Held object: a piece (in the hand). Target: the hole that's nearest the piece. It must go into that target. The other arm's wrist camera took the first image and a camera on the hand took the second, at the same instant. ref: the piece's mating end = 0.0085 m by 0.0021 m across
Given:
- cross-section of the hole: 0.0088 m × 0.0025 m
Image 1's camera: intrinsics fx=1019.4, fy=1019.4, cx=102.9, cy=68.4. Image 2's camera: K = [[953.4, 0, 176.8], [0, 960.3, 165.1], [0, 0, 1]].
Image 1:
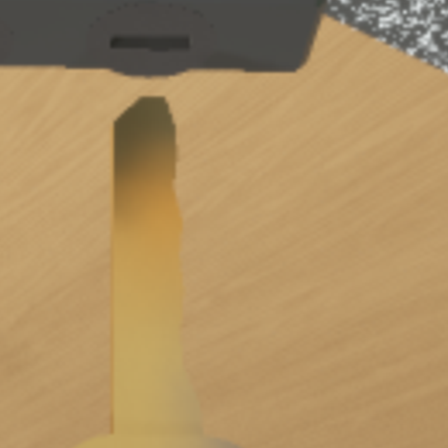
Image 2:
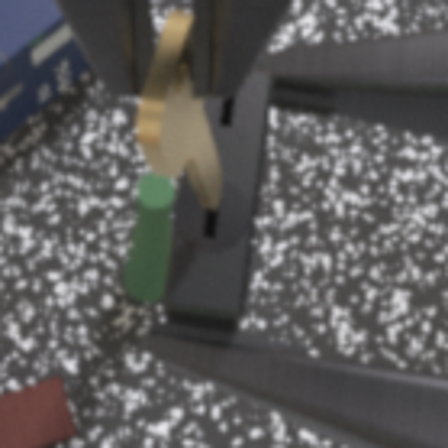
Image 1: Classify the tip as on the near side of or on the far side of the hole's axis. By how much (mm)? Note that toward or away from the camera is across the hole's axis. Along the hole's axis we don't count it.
0.0 mm
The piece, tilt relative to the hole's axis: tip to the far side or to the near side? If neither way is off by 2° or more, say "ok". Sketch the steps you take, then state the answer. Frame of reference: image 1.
If it were straight, the piece would be seen about 58° from end-on
It's seen about 67° from end-on
Its back end leans 67 - 58 = 9° to the far side, so its tip points to the near side
=> Near side
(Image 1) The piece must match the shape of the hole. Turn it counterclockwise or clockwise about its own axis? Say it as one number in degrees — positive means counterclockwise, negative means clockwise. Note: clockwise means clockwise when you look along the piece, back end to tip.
+7
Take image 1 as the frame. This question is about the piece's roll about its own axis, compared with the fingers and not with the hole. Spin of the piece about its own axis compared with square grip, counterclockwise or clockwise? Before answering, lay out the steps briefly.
Across its tip, its midline runs from x=139, y=99 to x=163, y=101
Square in the fingers, that would run from x=139, y=100 to x=163, y=99
So it's rolled about 15° clockwise
=> Clockwise
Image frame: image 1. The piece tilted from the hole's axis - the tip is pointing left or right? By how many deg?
0°
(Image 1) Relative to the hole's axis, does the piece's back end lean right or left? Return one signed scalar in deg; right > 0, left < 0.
0
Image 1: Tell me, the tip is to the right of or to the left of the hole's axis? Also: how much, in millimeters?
Left, 0.1 mm
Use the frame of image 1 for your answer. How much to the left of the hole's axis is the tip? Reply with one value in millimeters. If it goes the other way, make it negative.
+0.1
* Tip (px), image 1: x=151, y=100
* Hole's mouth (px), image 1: x=151, y=42
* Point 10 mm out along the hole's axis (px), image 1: x=152, y=120
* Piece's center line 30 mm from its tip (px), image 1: x=156, y=395
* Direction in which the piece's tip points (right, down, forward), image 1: [0.00, -0.91, 0.42]
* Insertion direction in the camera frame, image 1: [0.01, -0.83, 0.55]
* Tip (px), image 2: x=212, y=201
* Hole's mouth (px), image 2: x=211, y=215
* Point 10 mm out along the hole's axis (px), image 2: x=213, y=197
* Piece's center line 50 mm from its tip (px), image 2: x=168, y=74
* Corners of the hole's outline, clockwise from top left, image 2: x=208, y=191, x=221, y=193, x=215, y=238, x=201, y=236
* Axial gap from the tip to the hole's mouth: 7.5 mm
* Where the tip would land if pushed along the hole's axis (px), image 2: x=211, y=214
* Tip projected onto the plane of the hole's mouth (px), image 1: x=150, y=42
